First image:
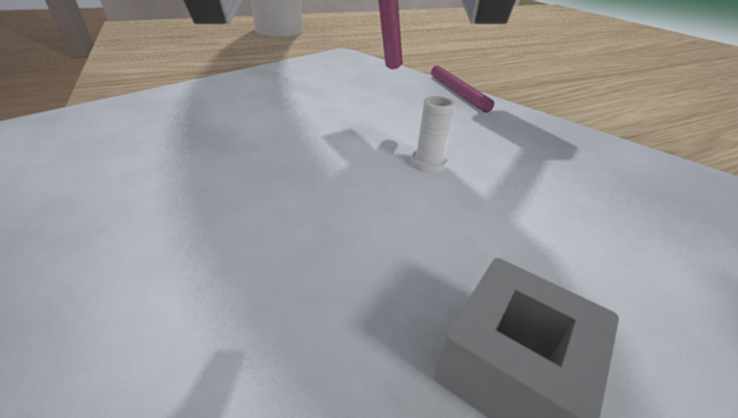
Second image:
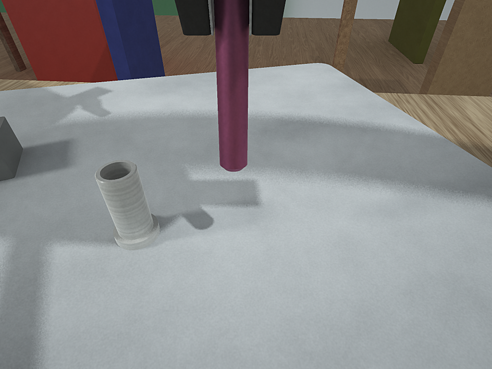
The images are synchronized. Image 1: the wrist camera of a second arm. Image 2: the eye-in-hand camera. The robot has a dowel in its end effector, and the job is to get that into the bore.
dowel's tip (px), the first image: (394, 67)
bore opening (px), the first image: (439, 101)
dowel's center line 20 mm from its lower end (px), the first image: (390, 28)
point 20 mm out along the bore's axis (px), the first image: (447, 57)
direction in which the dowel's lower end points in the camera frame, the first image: [0.14, 0.71, 0.69]
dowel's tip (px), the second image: (233, 168)
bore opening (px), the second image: (116, 170)
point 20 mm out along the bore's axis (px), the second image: (98, 120)
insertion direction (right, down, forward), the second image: [0.00, 0.77, 0.63]
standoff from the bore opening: 3.0 mm
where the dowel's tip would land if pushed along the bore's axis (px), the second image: (233, 174)
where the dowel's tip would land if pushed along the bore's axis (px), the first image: (393, 72)
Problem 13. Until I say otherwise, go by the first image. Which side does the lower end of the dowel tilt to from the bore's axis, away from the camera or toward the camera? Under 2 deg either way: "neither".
away
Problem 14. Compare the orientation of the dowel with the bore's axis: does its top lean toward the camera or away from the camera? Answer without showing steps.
toward
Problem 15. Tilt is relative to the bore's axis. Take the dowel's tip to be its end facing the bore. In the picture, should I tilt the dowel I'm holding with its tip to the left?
Yes
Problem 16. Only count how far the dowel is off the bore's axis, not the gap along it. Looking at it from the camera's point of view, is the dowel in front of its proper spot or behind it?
behind
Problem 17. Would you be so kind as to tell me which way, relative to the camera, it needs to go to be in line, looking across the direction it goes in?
Toward the camera
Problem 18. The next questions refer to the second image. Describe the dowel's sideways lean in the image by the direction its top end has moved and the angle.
Right, 4°
